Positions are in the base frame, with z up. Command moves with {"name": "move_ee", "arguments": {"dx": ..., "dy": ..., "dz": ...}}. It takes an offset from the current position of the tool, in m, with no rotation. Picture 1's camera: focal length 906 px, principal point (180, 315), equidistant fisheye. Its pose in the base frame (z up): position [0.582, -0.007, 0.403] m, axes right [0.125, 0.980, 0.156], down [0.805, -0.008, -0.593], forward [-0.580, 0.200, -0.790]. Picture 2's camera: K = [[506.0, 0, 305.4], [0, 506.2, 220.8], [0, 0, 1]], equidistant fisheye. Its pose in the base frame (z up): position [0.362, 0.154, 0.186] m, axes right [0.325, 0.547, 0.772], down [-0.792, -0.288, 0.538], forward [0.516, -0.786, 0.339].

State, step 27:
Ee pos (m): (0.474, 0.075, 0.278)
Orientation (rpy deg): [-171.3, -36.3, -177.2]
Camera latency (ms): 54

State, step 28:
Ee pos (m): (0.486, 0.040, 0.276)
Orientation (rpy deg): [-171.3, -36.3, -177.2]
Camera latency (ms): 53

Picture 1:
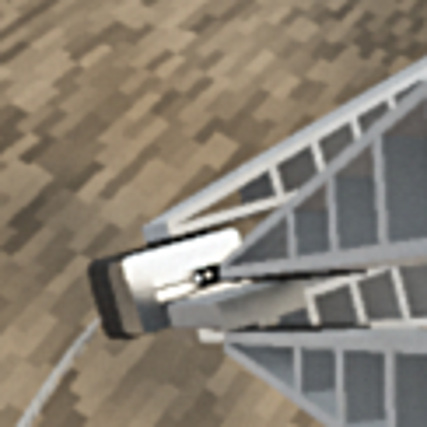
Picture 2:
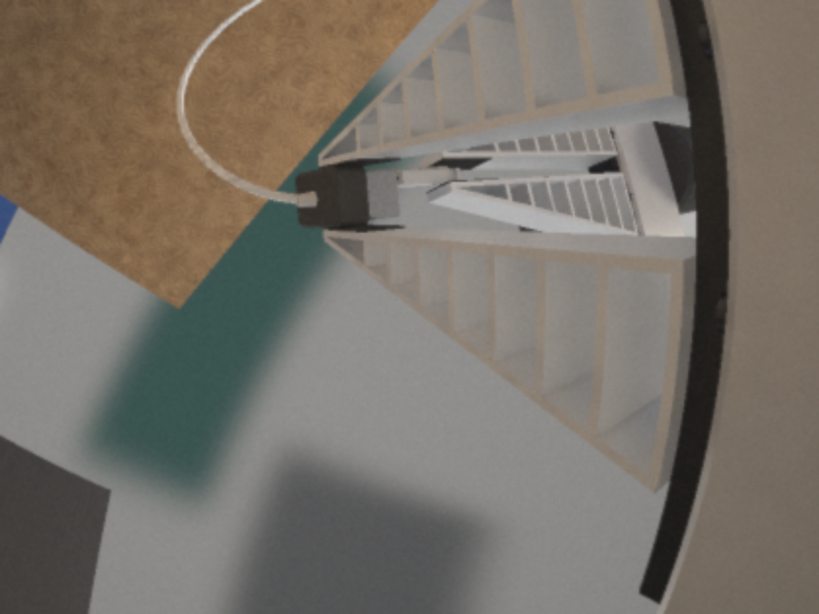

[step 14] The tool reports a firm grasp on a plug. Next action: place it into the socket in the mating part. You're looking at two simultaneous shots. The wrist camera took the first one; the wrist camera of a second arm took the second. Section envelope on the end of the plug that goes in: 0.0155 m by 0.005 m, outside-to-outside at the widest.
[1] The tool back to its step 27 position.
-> {"name": "move_ee", "arguments": {"dx": -0.012, "dy": 0.035, "dz": 0.002}}

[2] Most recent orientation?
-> [-171.3, -36.3, -177.2]

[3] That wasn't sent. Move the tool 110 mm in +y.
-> {"name": "move_ee", "arguments": {"dx": 0.000, "dy": 0.110, "dz": 0.000}}
